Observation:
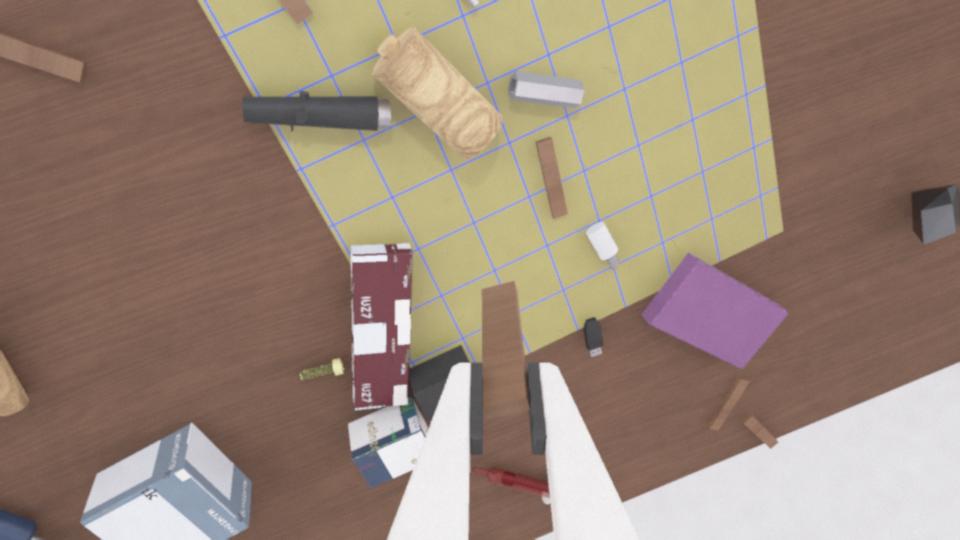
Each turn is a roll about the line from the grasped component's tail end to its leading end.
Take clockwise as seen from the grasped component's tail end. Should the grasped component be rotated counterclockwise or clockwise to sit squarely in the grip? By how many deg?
Clockwise, 16°
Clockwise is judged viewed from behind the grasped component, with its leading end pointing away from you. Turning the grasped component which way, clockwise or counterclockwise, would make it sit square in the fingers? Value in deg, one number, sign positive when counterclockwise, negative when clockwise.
-16
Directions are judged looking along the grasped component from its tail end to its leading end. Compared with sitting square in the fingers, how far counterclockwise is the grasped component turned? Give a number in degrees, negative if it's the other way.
16
